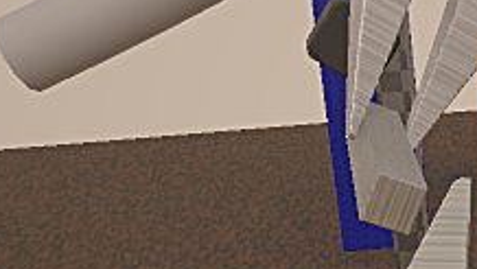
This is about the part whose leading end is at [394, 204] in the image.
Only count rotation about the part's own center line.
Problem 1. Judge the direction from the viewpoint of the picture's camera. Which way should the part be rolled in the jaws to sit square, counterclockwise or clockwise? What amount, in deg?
clockwise, 8.8°

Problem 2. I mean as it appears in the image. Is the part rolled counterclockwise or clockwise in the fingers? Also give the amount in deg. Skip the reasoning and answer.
counterclockwise, 8.8°

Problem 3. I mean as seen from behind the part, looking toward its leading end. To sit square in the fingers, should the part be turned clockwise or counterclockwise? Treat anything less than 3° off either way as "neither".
counterclockwise
